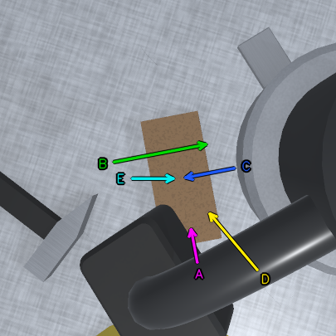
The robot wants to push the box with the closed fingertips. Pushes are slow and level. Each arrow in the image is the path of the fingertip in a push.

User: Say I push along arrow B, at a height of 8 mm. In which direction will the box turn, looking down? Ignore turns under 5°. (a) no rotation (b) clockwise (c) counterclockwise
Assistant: b
